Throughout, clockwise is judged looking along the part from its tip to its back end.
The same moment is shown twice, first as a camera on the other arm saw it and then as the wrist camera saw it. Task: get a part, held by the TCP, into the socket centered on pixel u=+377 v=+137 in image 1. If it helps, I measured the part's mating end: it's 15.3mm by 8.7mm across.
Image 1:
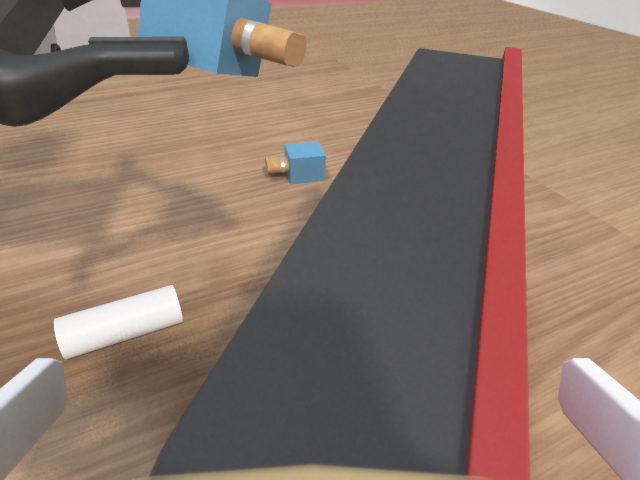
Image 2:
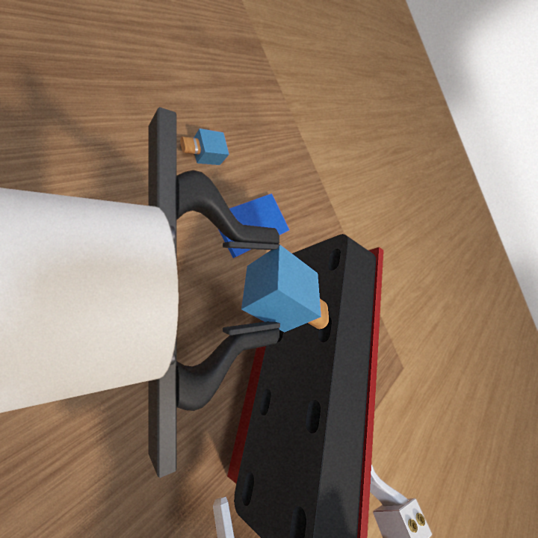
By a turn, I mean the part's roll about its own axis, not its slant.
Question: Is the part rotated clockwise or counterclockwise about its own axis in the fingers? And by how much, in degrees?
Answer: Clockwise, 30 deg
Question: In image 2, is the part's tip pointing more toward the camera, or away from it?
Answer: Away
